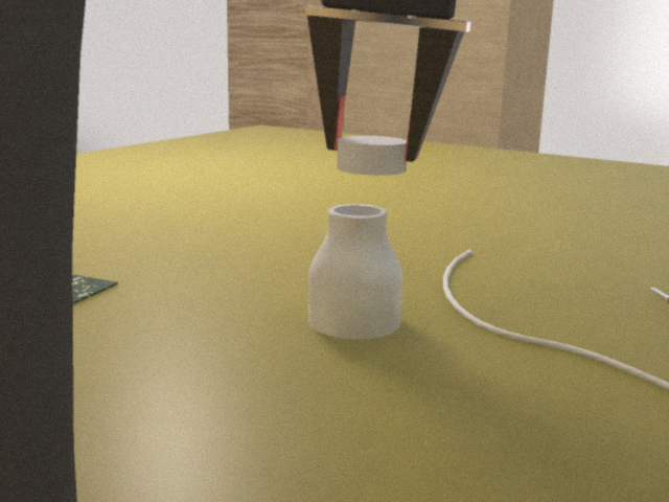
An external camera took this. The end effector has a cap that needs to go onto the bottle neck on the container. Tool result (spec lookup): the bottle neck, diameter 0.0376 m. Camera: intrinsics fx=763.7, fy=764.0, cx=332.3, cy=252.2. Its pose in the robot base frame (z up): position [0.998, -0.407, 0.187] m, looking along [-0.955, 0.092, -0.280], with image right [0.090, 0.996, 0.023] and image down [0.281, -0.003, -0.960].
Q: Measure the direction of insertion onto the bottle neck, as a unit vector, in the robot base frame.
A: [0.00, 0.00, -1.00]

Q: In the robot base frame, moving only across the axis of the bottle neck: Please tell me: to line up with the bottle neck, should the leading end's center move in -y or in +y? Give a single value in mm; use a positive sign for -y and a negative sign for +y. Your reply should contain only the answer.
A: 8.4

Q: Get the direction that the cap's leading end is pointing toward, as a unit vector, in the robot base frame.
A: [0.01, -0.01, -1.00]

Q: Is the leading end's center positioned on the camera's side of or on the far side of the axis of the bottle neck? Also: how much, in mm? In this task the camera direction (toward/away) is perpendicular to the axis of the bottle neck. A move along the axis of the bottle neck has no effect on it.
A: Can't tell exactly from this view: somewhere between 4.0 mm to the camera's side and 9.0 mm to the far side. I'd look again from closer, or from another side.
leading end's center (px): (371, 169)
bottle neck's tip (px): (357, 210)
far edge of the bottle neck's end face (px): (358, 204)
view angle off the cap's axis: 81°
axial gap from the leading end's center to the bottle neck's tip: 25.9 mm
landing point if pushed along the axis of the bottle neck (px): (369, 209)
